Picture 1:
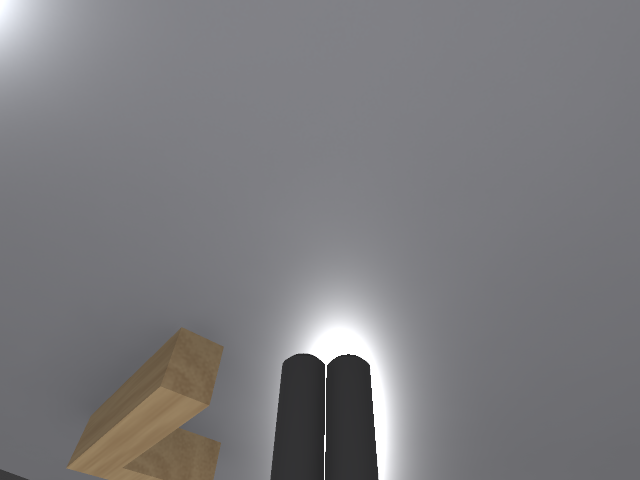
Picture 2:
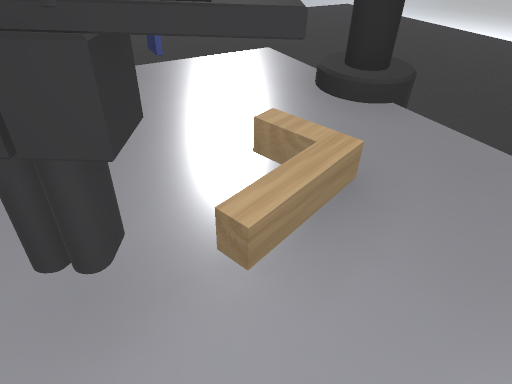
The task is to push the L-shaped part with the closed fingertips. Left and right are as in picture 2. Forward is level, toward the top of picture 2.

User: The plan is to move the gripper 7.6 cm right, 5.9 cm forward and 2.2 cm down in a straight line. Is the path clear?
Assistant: No.
